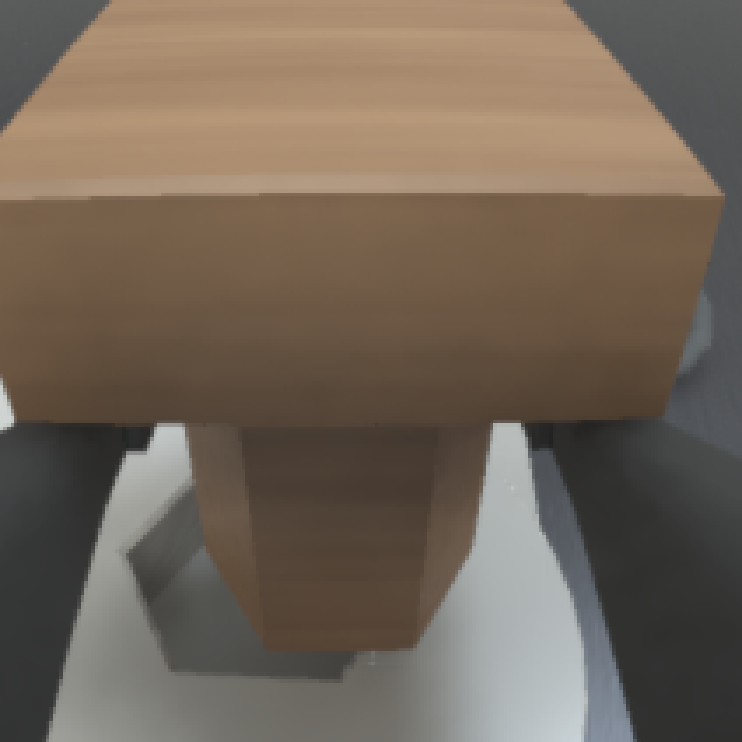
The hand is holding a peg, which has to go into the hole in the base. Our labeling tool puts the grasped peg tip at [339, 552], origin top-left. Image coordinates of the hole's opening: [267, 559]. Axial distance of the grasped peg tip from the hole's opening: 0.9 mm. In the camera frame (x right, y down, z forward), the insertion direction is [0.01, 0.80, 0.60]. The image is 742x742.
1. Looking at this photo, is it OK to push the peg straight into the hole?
Not yet. Tilt the peg's top 2° nearer to the camera, pivoting on its tip. Turn it 2° clockwise, as seen from its top. Move the peg 11.1 mm to the left. Then guide it straight in.

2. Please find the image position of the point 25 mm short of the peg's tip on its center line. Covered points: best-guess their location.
[339, 438]

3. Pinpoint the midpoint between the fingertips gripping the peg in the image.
[338, 316]

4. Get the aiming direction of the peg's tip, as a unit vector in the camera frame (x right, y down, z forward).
[0.01, 0.82, 0.57]

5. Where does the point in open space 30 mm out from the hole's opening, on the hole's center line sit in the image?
[252, 427]

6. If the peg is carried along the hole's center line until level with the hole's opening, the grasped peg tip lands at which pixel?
[339, 556]

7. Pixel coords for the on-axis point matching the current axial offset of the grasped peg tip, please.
[267, 556]
